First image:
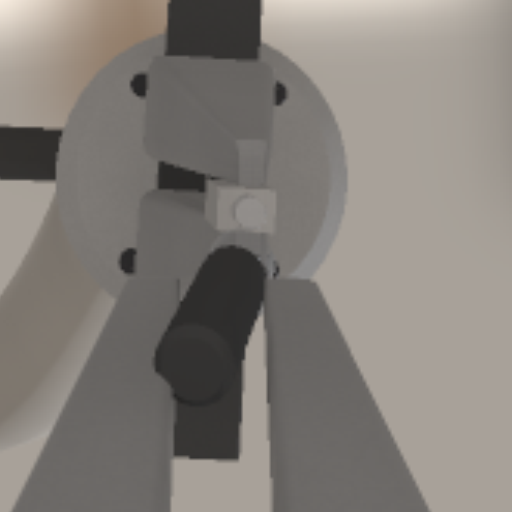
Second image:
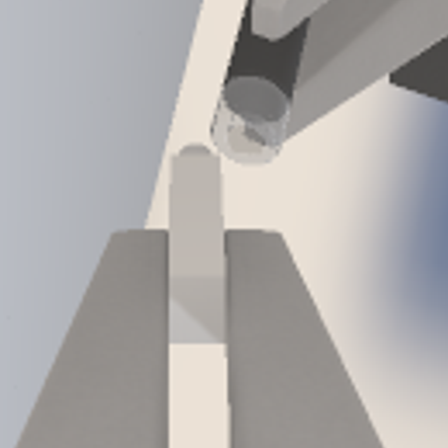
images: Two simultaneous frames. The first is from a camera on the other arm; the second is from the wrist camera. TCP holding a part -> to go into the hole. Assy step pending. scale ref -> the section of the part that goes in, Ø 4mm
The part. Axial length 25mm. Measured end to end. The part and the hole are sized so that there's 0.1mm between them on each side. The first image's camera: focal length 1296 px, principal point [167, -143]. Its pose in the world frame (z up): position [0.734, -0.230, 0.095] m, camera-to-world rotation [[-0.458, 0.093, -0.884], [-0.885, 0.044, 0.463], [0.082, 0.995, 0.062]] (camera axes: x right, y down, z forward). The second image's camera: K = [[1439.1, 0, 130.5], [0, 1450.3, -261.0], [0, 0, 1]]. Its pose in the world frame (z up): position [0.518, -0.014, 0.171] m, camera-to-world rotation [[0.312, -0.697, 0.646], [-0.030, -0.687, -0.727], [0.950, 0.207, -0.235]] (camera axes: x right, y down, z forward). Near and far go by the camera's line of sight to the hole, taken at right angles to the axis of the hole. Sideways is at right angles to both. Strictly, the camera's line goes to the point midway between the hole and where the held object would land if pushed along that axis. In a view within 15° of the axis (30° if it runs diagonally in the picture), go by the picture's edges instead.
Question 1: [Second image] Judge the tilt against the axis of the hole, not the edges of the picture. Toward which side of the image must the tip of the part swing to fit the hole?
Right

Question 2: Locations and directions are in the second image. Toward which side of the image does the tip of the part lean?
Left

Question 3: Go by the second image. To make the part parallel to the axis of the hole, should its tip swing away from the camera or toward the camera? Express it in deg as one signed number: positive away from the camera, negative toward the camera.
-16

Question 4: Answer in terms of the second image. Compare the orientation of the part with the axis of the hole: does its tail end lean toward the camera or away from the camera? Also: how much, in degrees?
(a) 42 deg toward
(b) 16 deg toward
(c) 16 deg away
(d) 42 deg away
b

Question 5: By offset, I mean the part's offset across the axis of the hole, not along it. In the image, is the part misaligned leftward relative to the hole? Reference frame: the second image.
Yes

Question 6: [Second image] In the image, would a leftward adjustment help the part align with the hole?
No

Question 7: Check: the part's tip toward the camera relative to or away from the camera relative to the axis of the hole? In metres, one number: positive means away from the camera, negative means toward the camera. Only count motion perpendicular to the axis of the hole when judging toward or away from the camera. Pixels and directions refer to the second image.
0.001

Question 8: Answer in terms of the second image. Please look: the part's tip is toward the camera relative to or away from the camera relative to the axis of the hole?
Away
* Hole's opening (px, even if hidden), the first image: [242, 260]
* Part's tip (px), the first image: [250, 213]
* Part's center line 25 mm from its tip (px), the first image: [231, 200]
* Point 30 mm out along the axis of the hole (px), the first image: [273, 193]
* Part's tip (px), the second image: [195, 158]
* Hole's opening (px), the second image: [244, 141]
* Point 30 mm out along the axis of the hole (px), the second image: [185, 372]
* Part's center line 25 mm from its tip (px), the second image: [197, 307]
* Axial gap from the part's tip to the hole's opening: 0.003 m
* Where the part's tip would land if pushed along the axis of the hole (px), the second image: [201, 136]
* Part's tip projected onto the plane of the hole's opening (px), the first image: [247, 221]
